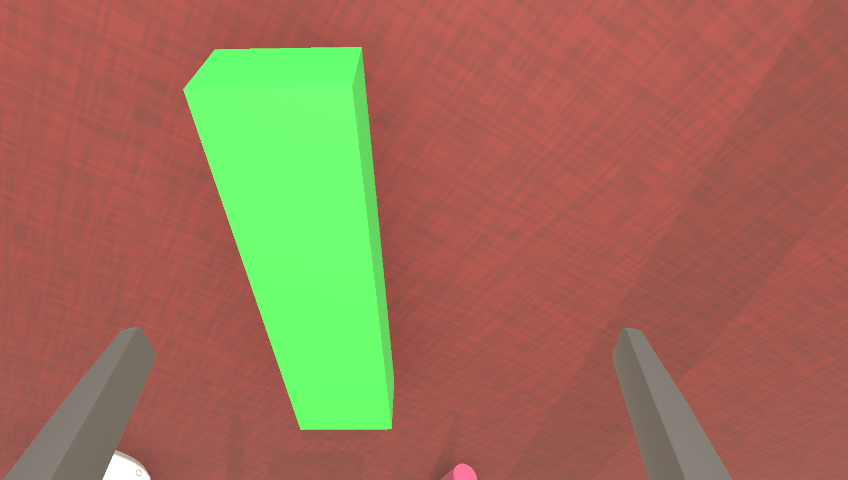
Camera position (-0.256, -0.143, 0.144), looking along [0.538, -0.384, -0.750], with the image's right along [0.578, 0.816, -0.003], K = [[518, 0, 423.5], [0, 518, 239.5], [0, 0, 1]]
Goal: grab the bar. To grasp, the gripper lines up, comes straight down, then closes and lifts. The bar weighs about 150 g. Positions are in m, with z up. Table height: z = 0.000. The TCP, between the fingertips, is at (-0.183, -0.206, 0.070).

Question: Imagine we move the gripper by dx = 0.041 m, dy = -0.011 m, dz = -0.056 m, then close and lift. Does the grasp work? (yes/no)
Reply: no
